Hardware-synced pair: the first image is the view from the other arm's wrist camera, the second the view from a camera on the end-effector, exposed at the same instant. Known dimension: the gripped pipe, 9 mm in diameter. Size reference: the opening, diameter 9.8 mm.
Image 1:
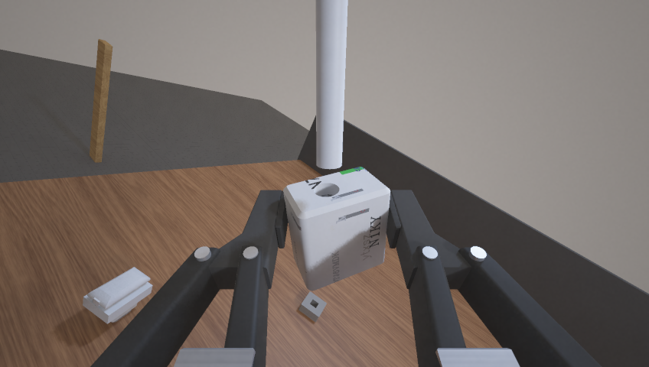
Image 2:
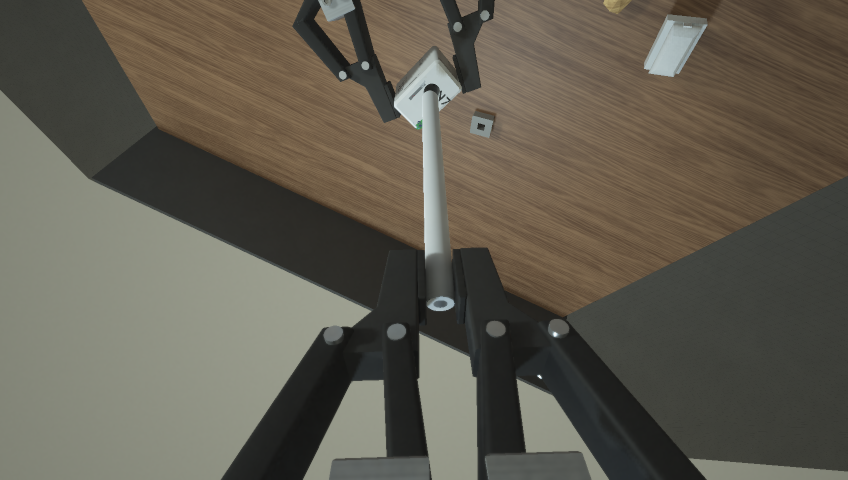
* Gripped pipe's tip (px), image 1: (329, 164)
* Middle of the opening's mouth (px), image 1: (326, 189)
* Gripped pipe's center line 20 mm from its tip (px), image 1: (330, 106)
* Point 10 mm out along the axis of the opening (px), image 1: (325, 166)
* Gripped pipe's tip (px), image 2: (429, 98)
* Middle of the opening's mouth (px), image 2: (431, 92)
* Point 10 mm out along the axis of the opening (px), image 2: (432, 97)
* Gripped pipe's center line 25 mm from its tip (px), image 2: (431, 121)
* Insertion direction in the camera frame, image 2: [-0.02, -0.64, 0.77]
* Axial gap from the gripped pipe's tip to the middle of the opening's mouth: 11 mm
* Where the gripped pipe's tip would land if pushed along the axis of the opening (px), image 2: (429, 92)
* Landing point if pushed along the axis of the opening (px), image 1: (330, 190)

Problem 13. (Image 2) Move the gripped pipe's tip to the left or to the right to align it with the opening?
Right

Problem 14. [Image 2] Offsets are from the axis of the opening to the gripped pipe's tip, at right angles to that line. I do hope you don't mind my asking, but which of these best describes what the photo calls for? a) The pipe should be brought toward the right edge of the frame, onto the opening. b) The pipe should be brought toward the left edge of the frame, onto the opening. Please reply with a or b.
a

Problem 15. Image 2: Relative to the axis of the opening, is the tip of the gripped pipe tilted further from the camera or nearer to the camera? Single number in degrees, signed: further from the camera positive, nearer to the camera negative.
-9

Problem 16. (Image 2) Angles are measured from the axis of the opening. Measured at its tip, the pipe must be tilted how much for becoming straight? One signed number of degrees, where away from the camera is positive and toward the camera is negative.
+9°

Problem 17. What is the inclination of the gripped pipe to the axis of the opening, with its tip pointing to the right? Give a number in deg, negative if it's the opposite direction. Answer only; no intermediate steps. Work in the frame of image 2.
2

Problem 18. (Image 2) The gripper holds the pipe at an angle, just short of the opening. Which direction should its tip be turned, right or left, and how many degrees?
Left, 2 degrees

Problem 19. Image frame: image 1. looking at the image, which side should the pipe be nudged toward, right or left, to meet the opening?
left
